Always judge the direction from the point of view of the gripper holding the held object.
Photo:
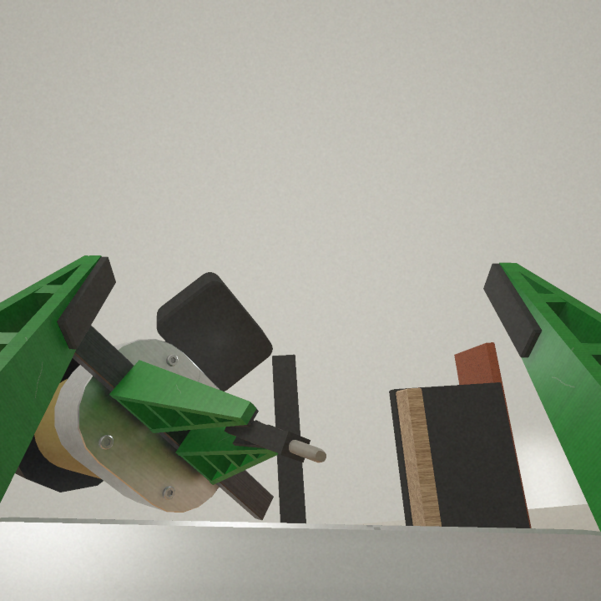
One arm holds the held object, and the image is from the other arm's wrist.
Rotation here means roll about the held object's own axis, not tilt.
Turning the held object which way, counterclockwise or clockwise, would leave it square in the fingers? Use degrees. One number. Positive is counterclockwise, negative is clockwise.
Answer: 20
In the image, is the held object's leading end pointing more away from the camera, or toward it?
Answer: toward
